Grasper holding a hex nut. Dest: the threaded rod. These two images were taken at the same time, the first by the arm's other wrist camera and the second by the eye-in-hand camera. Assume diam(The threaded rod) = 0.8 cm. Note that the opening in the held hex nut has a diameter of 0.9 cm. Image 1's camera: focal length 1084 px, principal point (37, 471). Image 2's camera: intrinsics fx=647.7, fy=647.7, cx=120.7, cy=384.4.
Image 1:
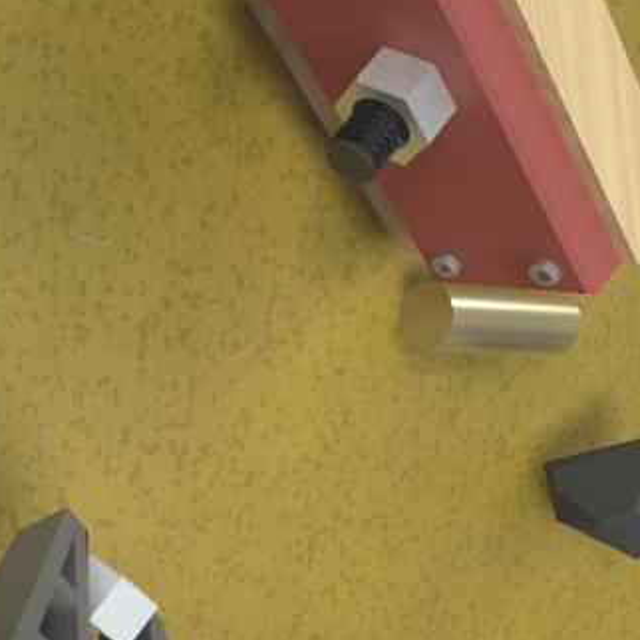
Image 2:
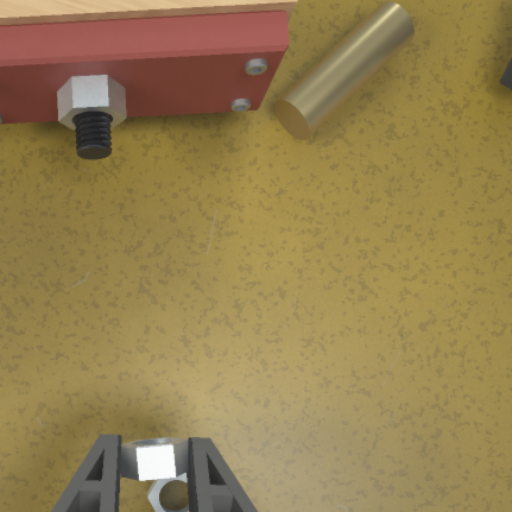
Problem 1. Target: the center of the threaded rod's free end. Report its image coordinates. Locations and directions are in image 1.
(348, 163)
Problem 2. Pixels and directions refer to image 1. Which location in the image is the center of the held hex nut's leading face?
(113, 573)
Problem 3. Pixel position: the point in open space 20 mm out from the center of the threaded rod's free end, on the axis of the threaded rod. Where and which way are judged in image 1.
(259, 272)
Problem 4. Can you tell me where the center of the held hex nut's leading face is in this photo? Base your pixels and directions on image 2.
(153, 441)
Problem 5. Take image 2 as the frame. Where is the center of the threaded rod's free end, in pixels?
(94, 153)
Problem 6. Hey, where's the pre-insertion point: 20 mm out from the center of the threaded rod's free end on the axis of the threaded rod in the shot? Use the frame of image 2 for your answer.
(98, 245)
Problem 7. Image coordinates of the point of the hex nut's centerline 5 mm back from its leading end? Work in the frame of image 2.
(155, 465)
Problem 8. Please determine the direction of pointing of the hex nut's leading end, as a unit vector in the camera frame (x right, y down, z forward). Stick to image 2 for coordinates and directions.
[-0.10, -0.99, -0.03]
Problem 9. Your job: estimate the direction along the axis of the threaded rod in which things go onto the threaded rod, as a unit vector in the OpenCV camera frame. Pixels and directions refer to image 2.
[-0.05, -1.00, 0.01]
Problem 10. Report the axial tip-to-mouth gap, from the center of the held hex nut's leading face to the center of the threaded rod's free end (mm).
62.7 mm
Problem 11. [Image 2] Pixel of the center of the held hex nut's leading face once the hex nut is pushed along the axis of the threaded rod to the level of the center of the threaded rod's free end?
(137, 145)
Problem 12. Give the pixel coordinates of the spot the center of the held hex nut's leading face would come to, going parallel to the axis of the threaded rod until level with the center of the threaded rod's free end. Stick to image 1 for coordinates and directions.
(397, 215)
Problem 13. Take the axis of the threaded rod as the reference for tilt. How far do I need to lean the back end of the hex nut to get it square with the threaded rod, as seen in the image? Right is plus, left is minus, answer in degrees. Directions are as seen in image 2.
-3°
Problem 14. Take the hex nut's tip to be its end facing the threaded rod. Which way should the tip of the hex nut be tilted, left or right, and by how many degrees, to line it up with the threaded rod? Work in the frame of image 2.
Right, 3 degrees
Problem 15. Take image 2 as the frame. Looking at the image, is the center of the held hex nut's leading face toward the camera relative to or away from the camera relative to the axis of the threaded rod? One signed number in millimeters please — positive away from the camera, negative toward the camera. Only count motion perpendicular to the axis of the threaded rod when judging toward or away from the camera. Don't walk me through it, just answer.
-3.2
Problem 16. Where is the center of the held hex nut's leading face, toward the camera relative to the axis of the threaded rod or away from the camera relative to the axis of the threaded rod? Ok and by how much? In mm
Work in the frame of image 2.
toward, 3.2 mm
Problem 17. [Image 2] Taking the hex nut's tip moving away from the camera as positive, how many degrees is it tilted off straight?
-2°
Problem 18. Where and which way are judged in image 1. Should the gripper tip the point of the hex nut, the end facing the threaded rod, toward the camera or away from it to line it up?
Away from it
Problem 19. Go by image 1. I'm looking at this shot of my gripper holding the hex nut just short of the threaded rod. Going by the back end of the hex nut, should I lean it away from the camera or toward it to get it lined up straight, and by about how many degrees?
Toward the camera, 3°
